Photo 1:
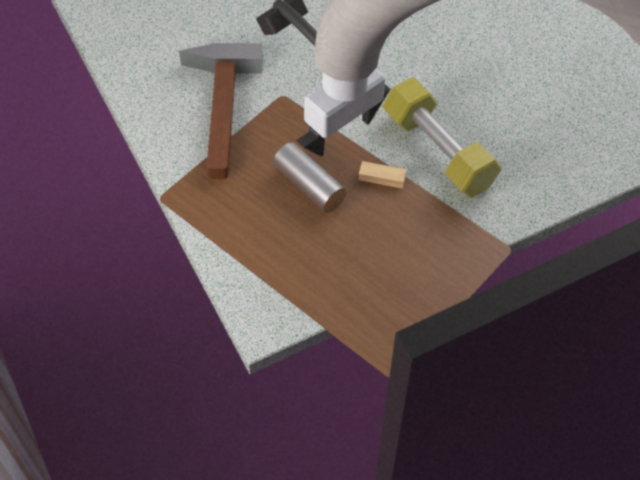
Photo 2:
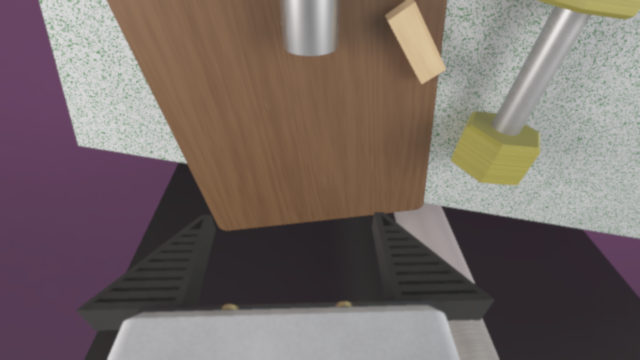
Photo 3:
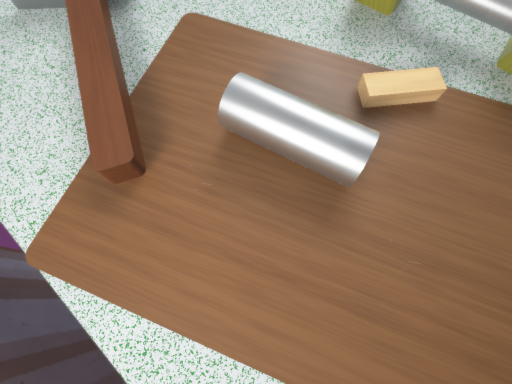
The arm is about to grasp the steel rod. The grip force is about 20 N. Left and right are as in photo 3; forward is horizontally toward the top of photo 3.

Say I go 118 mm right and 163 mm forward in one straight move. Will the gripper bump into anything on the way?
No
